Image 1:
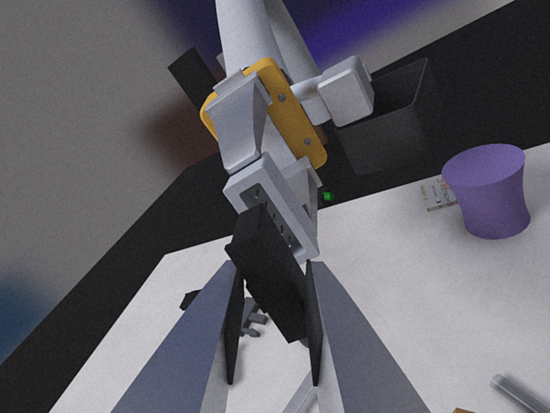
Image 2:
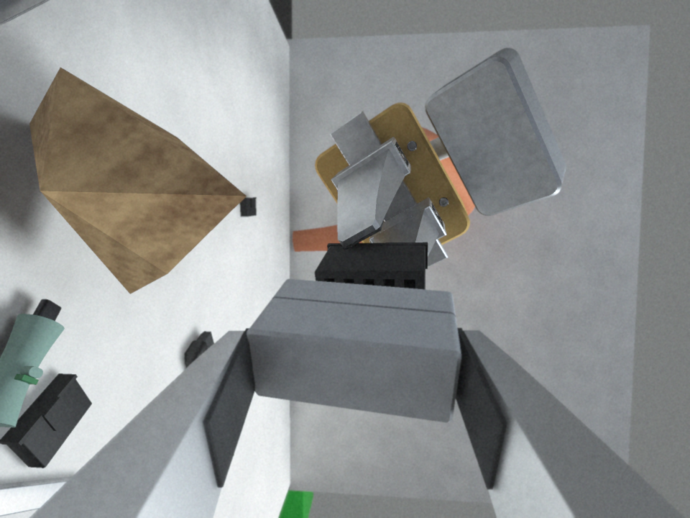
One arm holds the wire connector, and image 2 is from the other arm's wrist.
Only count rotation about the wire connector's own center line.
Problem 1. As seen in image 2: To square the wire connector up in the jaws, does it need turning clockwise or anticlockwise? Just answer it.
Anticlockwise
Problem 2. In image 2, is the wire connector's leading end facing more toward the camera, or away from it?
Toward
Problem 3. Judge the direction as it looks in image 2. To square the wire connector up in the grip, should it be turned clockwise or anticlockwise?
Anticlockwise
